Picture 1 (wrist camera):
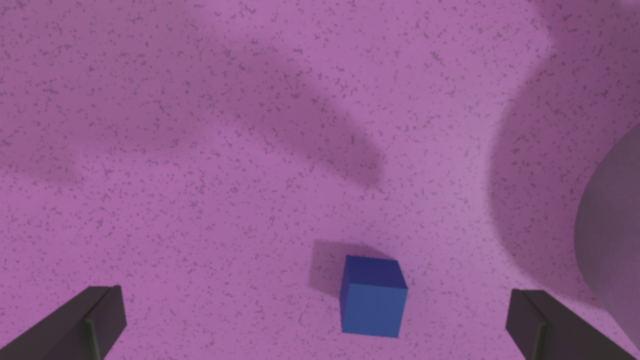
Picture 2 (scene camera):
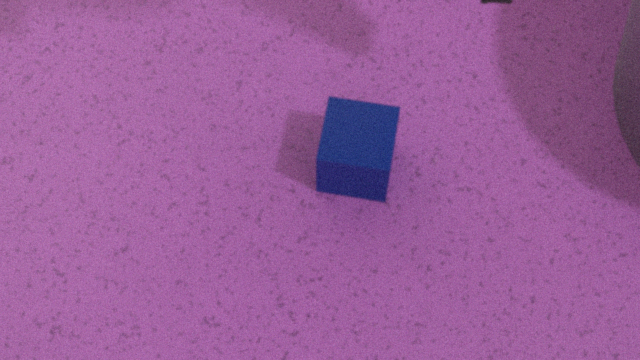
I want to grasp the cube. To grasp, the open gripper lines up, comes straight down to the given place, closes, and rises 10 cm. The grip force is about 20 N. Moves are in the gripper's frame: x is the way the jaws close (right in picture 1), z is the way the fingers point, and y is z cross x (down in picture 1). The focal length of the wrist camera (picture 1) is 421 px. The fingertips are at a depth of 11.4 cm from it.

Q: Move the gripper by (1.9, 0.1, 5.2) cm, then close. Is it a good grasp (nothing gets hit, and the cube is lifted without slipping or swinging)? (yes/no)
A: no

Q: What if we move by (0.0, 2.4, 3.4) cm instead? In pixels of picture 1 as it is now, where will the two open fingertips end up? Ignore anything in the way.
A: (174, 306) and (458, 308)

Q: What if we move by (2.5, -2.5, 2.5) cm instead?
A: (231, 187) and (565, 190)

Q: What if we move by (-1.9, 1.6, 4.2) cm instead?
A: (129, 274) and (403, 276)

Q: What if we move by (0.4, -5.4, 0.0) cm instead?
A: (109, 106) and (556, 111)

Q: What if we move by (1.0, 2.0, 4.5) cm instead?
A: (209, 280) and (477, 282)

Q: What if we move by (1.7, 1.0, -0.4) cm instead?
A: (187, 345) and (570, 348)

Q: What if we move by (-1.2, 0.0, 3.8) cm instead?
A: (137, 241) and (428, 244)
